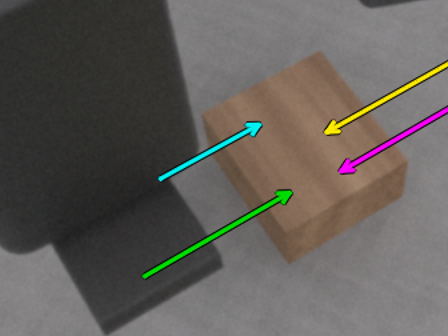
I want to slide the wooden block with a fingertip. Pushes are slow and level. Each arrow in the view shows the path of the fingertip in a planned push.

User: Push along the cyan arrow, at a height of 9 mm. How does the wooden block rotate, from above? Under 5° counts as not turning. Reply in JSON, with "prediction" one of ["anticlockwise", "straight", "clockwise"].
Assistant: {"prediction": "clockwise"}
